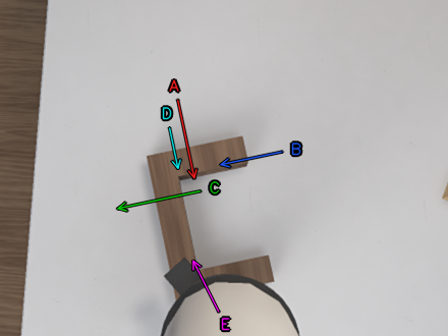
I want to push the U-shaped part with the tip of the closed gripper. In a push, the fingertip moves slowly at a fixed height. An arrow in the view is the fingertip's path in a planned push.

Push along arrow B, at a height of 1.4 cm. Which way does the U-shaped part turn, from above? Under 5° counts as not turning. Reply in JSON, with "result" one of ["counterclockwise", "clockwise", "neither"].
{"result": "counterclockwise"}
